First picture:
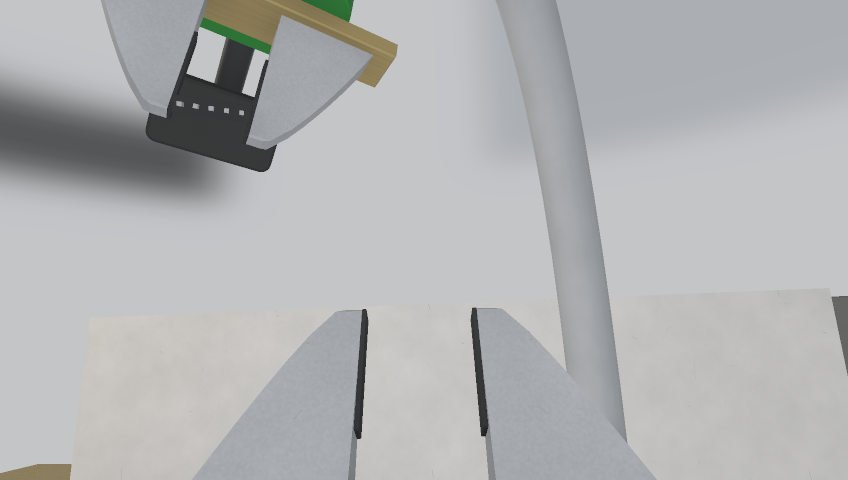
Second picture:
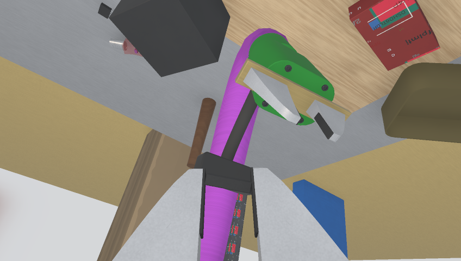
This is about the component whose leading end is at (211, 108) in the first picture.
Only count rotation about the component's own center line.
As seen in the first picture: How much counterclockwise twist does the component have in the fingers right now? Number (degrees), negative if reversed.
12

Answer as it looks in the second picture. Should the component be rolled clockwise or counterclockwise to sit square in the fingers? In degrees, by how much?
Counterclockwise, 12°

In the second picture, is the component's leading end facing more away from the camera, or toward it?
Away

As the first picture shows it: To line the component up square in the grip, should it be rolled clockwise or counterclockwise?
Clockwise
